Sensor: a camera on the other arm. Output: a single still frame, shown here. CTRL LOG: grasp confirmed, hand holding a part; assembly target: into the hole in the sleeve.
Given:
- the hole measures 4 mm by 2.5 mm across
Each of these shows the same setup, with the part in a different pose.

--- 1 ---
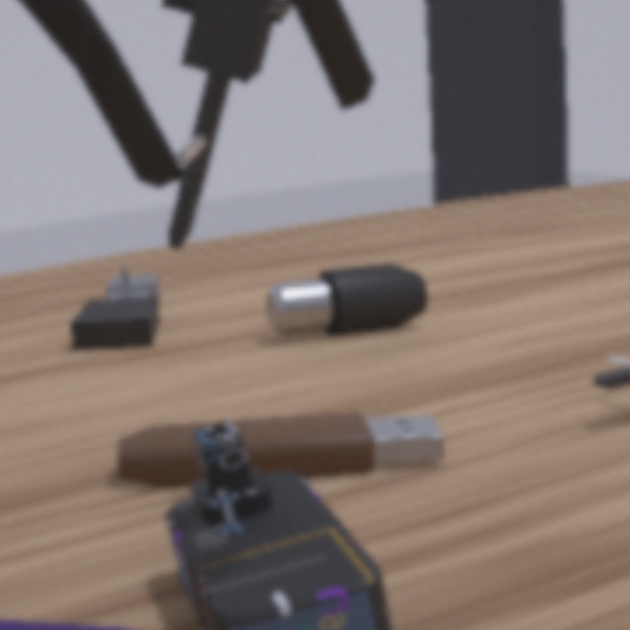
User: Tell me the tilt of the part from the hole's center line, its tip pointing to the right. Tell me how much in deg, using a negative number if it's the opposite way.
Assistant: -26
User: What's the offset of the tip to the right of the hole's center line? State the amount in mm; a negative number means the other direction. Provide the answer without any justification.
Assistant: 0.8
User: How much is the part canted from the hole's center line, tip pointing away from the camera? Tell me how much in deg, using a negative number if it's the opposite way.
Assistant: 13
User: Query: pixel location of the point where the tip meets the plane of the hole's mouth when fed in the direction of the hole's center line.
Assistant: [225, 442]

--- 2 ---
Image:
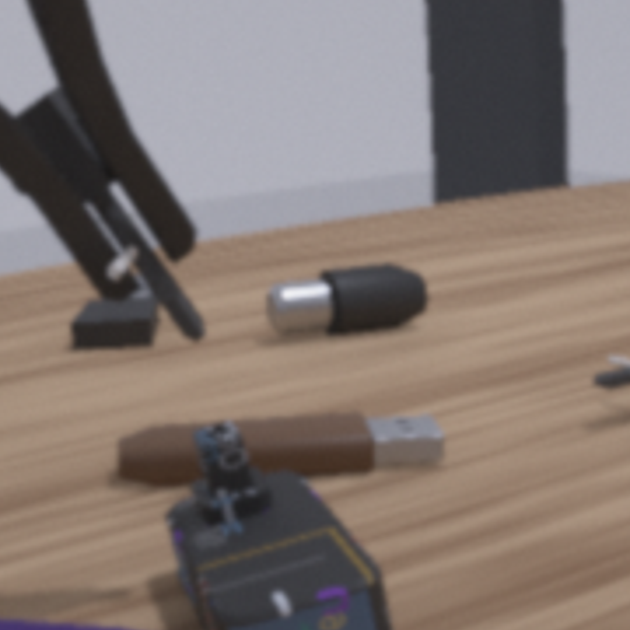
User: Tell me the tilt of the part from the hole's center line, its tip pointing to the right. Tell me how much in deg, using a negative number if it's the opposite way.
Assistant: 21
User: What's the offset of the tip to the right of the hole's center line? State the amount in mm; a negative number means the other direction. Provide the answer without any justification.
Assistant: 1.0
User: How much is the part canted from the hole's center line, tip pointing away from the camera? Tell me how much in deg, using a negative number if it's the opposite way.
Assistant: -4
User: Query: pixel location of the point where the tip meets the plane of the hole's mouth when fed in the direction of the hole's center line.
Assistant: [221, 422]

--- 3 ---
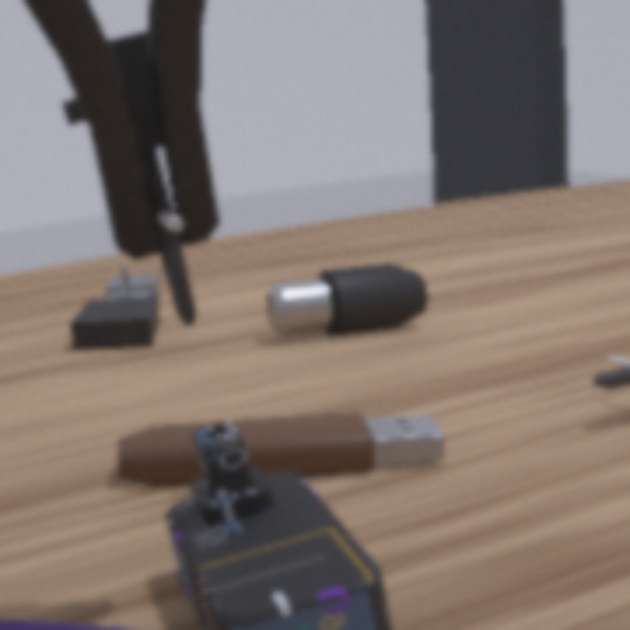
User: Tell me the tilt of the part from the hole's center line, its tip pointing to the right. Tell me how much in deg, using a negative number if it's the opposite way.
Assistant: 0
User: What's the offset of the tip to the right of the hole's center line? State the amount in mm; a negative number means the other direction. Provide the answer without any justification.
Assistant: 0.0
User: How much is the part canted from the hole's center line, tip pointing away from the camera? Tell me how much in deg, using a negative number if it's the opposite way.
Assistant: 0
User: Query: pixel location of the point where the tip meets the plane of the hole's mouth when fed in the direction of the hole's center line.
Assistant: [216, 431]

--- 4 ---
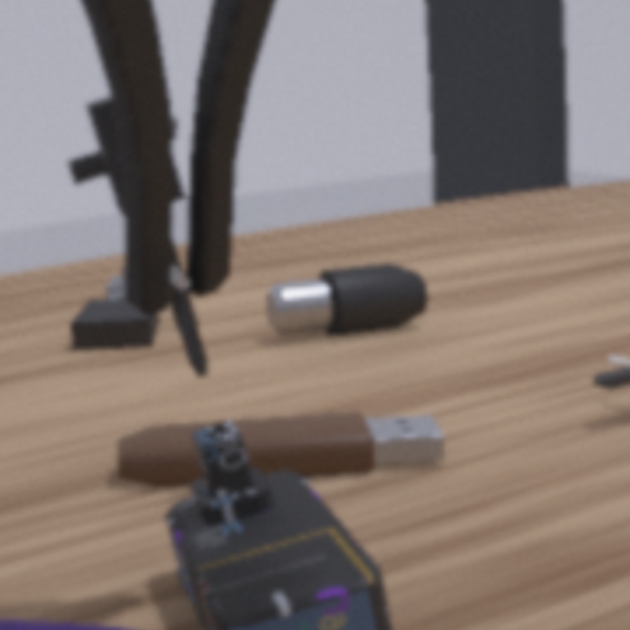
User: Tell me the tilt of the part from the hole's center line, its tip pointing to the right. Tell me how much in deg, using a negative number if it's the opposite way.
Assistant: 2
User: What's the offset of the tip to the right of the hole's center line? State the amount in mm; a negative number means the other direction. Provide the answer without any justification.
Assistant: 0.0
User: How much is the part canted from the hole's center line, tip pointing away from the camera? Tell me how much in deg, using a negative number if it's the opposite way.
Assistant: 0
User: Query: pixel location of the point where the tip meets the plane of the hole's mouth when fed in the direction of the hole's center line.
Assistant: [216, 431]

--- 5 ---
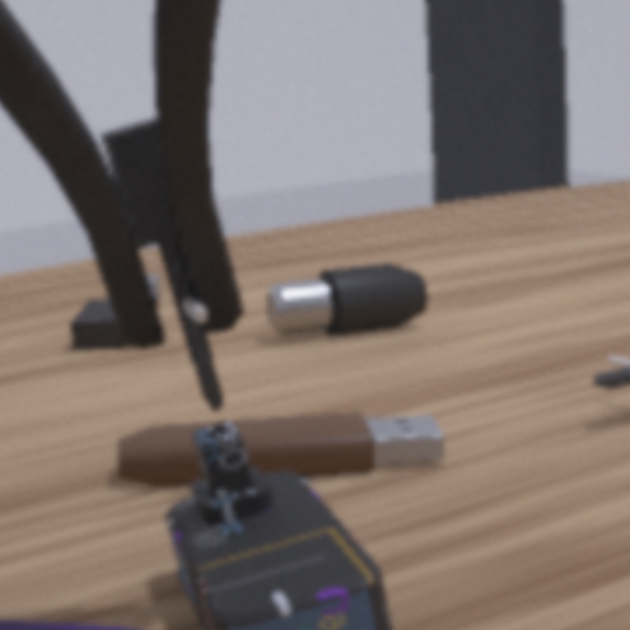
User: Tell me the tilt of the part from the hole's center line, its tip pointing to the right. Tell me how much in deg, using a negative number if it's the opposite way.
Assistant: 2
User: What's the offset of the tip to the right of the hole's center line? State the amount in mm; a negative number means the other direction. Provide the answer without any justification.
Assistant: 0.8
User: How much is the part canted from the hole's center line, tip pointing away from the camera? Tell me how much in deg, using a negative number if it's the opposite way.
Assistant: -1
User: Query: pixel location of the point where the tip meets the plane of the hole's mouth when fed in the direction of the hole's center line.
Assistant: [223, 439]

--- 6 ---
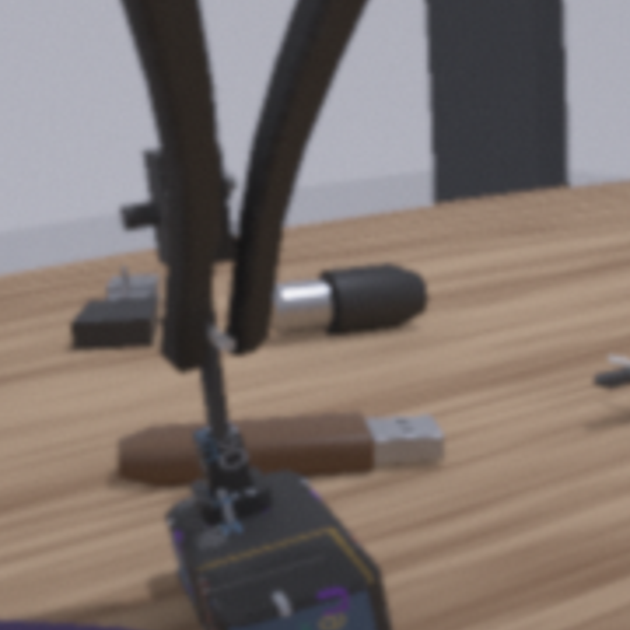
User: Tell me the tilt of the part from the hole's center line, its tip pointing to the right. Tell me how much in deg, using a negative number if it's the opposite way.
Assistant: -6
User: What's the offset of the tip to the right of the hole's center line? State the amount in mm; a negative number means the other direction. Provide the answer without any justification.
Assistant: 0.3
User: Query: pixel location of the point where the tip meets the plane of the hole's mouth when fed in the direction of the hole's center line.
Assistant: [220, 438]

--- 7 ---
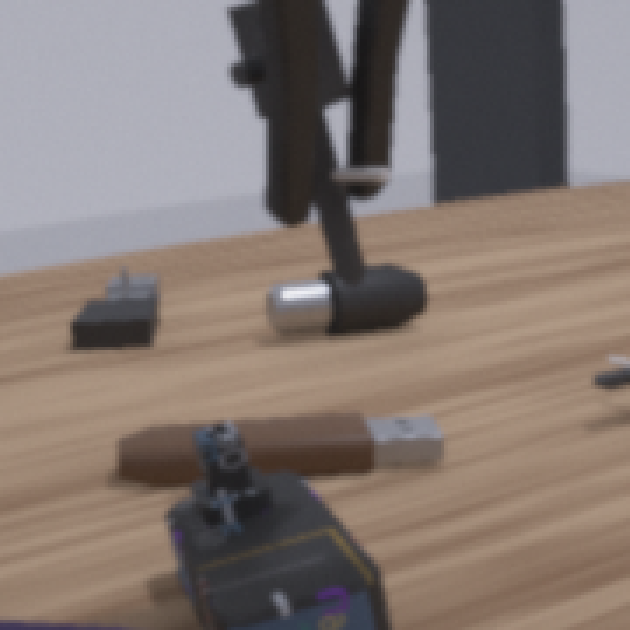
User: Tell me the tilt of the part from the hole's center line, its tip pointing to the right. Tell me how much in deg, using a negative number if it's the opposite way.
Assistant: 3
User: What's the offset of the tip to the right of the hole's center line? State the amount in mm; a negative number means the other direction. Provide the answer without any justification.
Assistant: 21.1
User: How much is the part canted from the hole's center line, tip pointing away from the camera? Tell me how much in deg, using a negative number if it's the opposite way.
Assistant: 3
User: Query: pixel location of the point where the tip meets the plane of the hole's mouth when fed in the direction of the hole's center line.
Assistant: [378, 400]

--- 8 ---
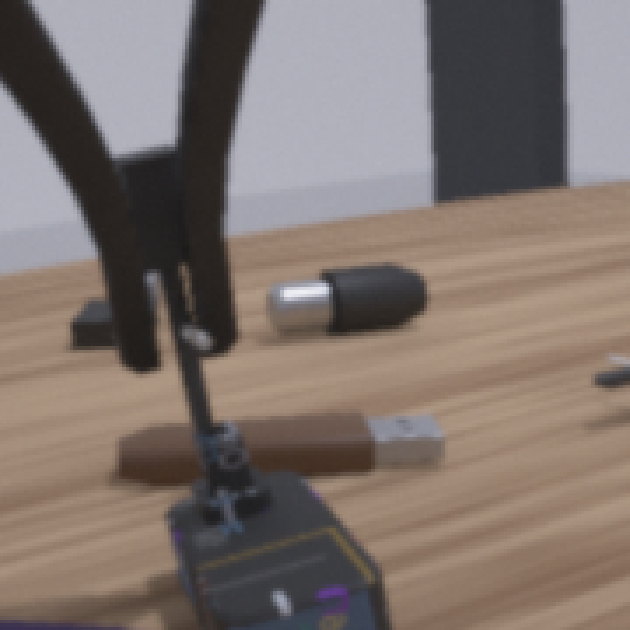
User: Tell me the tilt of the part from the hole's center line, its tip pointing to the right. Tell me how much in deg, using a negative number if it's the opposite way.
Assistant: -2
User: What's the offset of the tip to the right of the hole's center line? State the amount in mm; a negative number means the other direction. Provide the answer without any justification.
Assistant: -1.5
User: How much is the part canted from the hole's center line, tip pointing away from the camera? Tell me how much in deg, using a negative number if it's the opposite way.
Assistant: 0
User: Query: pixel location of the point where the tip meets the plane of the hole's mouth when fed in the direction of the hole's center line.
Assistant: [204, 434]
